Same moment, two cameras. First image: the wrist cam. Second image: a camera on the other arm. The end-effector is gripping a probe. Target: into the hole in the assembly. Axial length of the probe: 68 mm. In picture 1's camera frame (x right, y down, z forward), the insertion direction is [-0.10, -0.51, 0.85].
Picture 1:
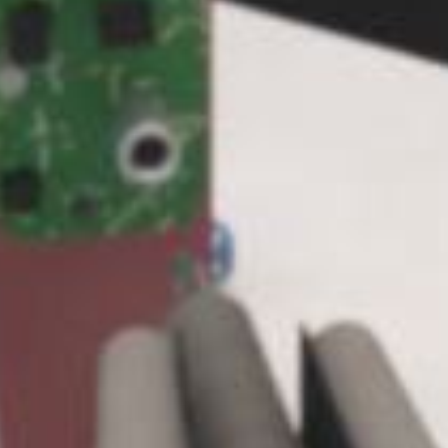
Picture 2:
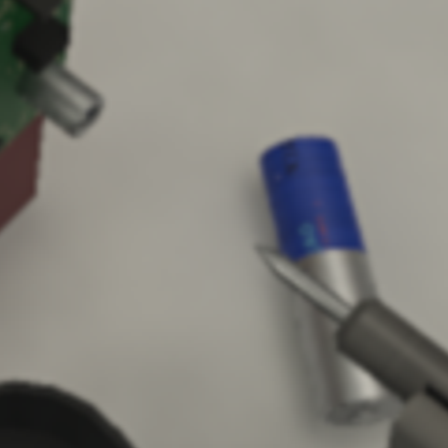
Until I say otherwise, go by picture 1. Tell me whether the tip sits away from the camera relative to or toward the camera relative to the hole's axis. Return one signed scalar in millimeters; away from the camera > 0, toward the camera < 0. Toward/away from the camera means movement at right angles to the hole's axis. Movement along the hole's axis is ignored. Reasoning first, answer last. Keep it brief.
Picture 1: tip at [179, 252], hole at [150, 155]
Picture 2: tip at [254, 244], hole at [89, 119]
Let g be the gap along the axis, d the offset away from picture 1's camera, and s the offset to the right in picture 1
s ≈ -0.4 mm
In picture 1 it looks 14.4 mm out along the axis: 0.42 g + 0.91 d = 14.4
In picture 2 it looks 39.9 mm out along the axis: 0.97 g + 0.26 d + 0.05 s = 39.9
Solving: g = 42.1 mm, d = -3.6 mm
Answer: -3.6

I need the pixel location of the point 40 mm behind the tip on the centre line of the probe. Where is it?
[229, 403]

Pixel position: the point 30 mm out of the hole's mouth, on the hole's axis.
[176, 233]

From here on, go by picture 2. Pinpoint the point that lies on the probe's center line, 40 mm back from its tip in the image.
[431, 381]

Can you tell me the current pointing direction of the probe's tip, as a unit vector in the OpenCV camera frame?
[-0.73, -0.57, 0.38]

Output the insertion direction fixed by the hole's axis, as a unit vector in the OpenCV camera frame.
[-0.73, -0.57, 0.38]

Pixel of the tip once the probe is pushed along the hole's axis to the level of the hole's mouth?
[87, 115]

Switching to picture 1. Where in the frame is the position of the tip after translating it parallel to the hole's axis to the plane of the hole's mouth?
[142, 138]
